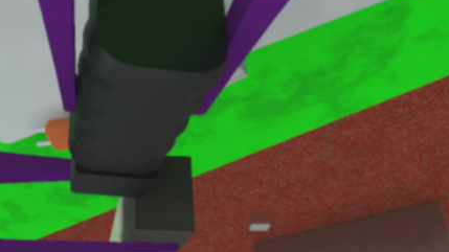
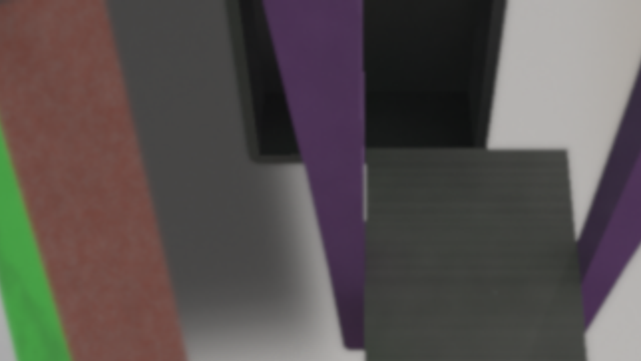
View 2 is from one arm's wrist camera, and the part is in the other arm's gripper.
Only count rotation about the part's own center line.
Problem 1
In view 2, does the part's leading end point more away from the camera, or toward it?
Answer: toward
